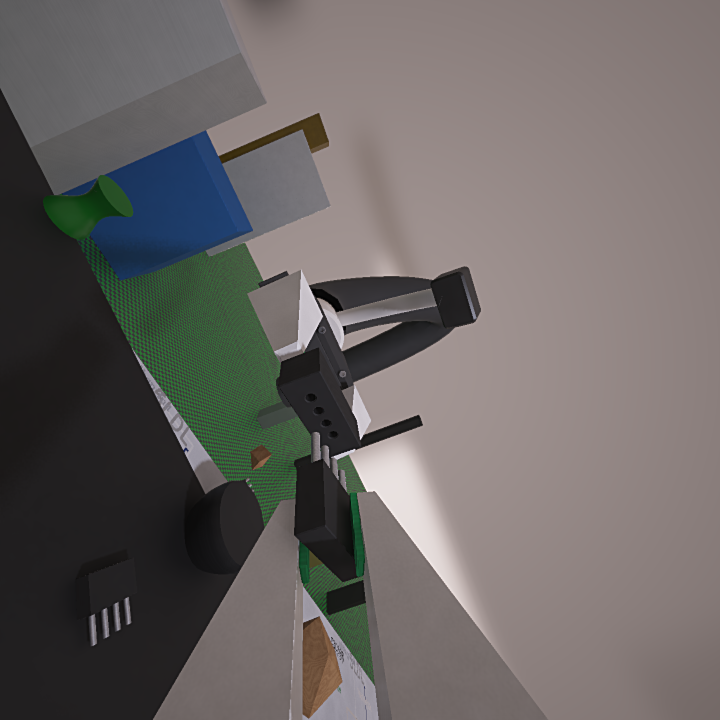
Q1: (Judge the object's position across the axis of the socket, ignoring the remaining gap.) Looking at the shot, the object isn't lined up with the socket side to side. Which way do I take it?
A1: Left

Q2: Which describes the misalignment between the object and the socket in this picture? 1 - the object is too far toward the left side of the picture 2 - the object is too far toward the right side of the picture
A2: 2

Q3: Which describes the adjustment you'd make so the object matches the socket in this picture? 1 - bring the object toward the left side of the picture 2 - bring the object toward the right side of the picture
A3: 1

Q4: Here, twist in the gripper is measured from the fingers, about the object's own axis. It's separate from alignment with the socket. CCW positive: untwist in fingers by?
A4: -22°

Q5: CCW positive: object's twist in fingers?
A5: +22°

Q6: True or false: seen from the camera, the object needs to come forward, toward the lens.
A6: True
